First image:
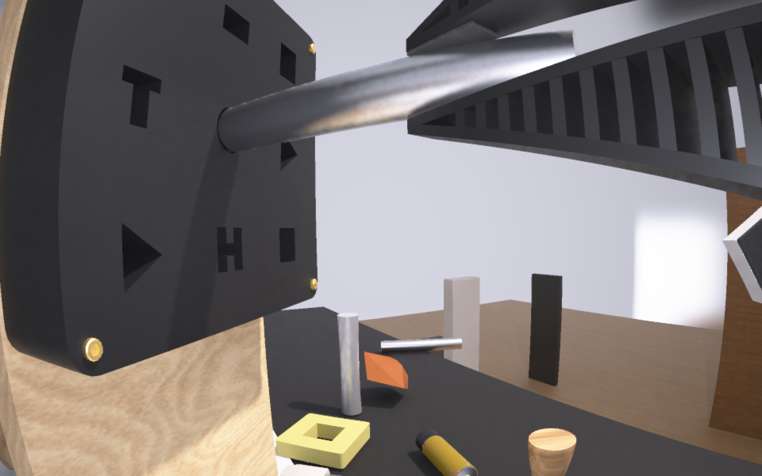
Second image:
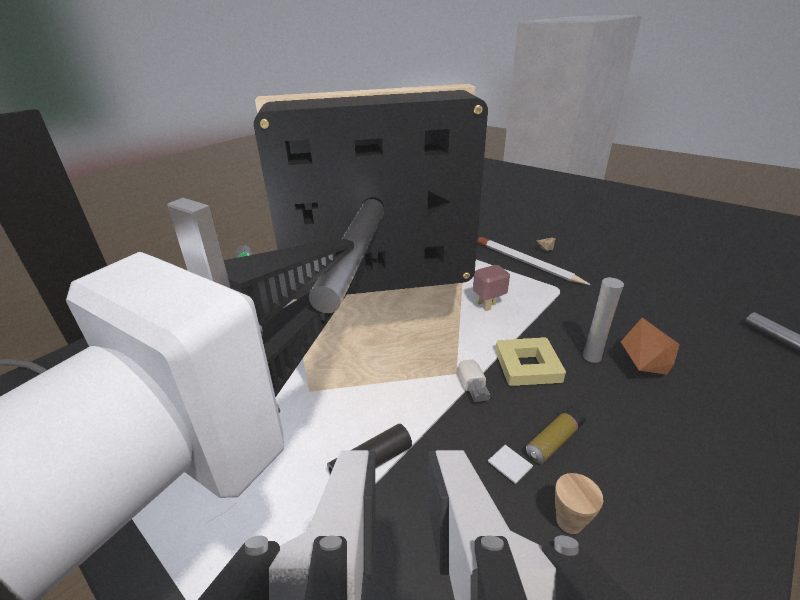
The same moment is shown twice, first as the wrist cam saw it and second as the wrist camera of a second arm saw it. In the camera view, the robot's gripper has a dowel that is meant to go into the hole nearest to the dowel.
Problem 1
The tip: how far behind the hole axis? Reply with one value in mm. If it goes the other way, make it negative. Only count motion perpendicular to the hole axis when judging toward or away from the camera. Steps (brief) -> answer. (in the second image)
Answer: The second image: tip at (372, 210), hole at (372, 208)
The first image: tip at (236, 129), hole at (230, 130)
Let g be the gap along the axis, d the offset away from the second image's camera, and s the offset to the right in the second image
s ≈ -0.1 mm
In the second image it looks 0.9 mm out along the axis: 0.38 g + 0.92 d = 0.9
In the first image it looks 1.7 mm out along the axis: 0.84 g - 0.05 d + 0.55 s = 1.7
Solving: g = 2.1 mm, d = 0.1 mm
Answer: 0.1
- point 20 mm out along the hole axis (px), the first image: (293, 121)
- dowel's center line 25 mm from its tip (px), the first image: (301, 112)
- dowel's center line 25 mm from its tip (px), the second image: (362, 229)
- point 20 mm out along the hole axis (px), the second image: (376, 222)
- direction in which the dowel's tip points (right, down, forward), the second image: [0.18, -0.55, 0.81]
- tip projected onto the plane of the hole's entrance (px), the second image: (372, 208)
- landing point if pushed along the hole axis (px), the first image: (230, 130)
